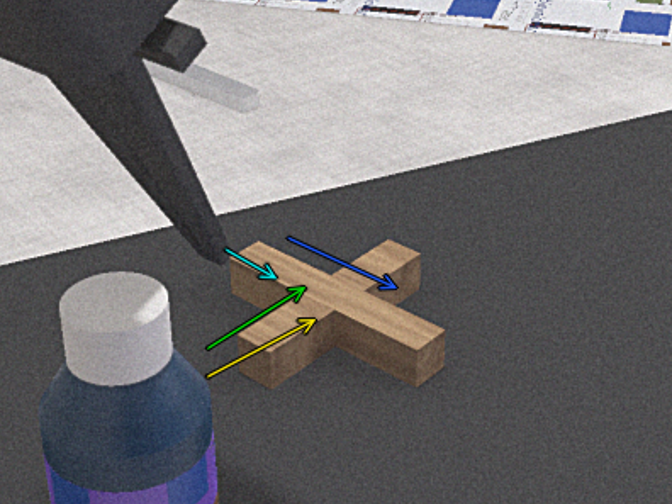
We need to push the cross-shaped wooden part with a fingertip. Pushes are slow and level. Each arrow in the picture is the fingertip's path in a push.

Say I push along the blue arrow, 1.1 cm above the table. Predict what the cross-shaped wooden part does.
It slides, and turns clockwise by about 30° (seen from above).
